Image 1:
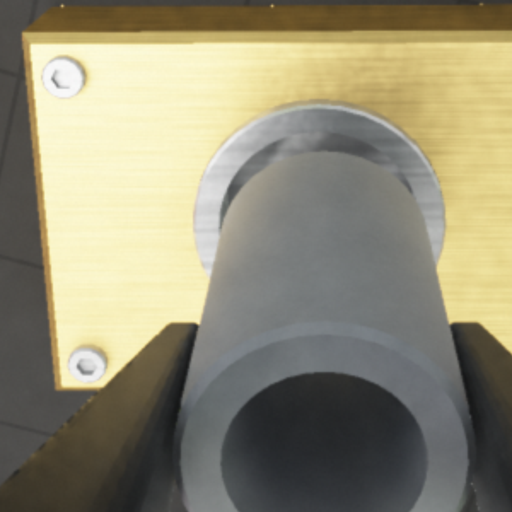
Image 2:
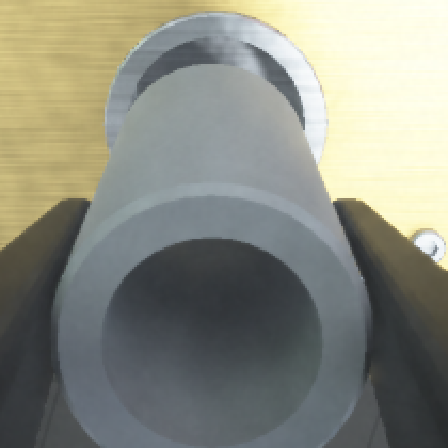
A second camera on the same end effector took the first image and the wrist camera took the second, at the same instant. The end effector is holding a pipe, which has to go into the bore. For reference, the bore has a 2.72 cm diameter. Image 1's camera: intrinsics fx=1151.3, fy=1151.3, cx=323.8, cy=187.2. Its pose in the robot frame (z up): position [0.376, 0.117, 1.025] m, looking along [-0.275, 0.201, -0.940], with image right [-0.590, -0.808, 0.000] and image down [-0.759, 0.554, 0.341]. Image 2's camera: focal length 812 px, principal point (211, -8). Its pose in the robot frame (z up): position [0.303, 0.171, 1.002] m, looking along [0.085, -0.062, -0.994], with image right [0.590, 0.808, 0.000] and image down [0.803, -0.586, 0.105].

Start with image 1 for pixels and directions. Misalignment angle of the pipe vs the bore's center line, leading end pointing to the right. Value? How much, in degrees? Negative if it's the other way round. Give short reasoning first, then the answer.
Leading end at (324, 251)
30 mm back along its center line: (324, 366)
If it were straight, that would be at (324, 368)
The difference has a component of 0.0 px to the left
At about 9.94 px/mm, that's 0.0 / 9.94 = 0.0 mm
Its tail end leans asin(0.0 / 30) = 0° that way
=> 0

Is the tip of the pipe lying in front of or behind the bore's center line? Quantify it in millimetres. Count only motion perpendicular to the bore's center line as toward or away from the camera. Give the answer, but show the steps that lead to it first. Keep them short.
Image 1: leading end at (324, 251), bore at (319, 227)
Image 2: leading end at (211, 157), bore at (216, 124)
Let g be the gap along the axis, d the offset away from image 1's camera, and s the offset to the right in image 1
s ≈ 0.7 mm
In image 1 it looks 3.0 mm out along the axis: 0.37 g + 0.93 d - 0.01 s = 3.0
In image 2 it looks 4.4 mm out along the axis: 0.26 g - 0.96 d - 0.02 s = 4.4
Solving: g = 11.7 mm, d = -1.4 mm
=> 1.4 mm in front
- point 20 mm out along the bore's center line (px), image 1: (318, 290)
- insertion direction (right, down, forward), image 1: [0.00, -0.34, 0.94]
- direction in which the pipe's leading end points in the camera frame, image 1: [0.00, -0.33, 0.94]
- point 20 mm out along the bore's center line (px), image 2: (216, 166)
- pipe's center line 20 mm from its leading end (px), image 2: (211, 212)
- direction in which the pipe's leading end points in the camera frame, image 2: [0.00, -0.11, 0.99]
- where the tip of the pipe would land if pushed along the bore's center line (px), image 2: (211, 133)
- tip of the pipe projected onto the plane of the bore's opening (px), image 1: (324, 218)
